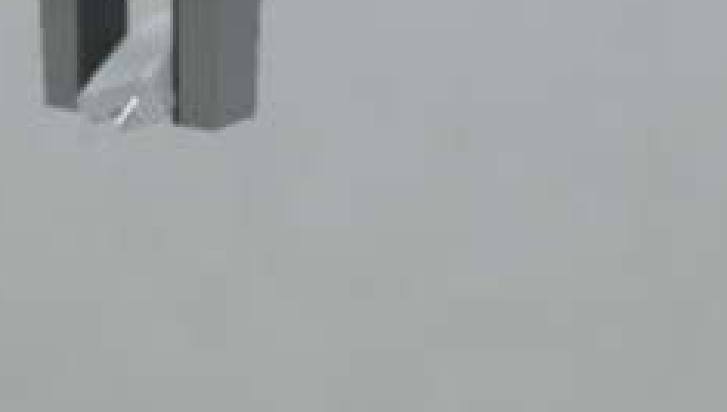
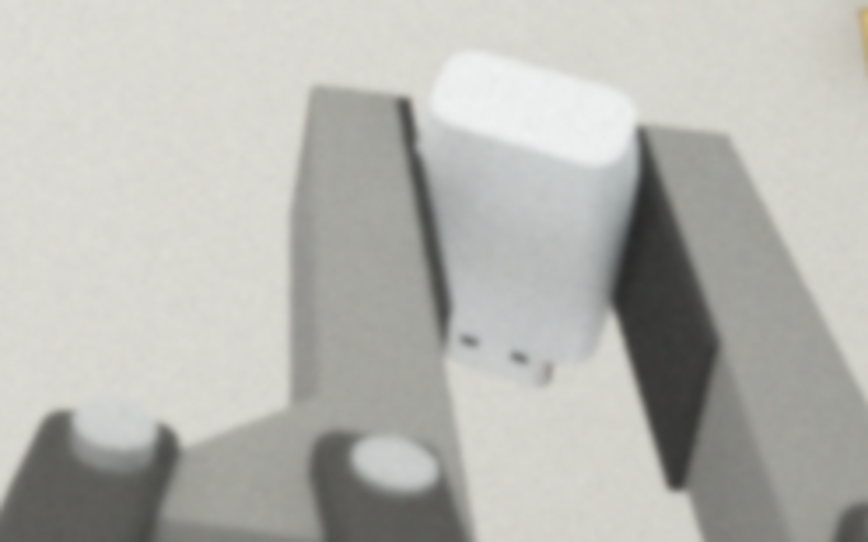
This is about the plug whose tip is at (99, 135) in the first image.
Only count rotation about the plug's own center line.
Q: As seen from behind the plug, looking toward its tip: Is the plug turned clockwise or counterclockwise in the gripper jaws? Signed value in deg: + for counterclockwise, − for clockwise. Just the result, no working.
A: -19

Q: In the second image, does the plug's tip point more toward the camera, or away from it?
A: Away
